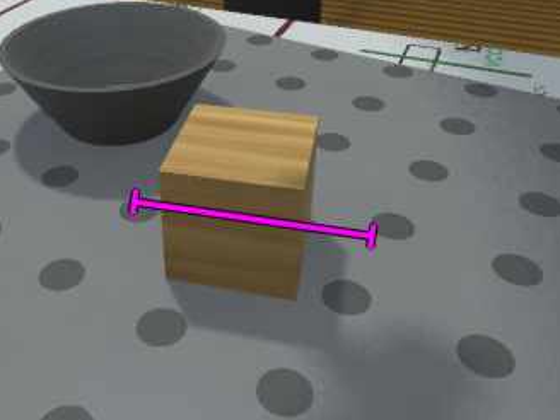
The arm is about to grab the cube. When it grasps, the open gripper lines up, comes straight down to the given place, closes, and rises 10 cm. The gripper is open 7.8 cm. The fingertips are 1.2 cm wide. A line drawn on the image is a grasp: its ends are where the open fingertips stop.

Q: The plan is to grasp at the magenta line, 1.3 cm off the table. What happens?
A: It's held firmly, and lifts cleanly.
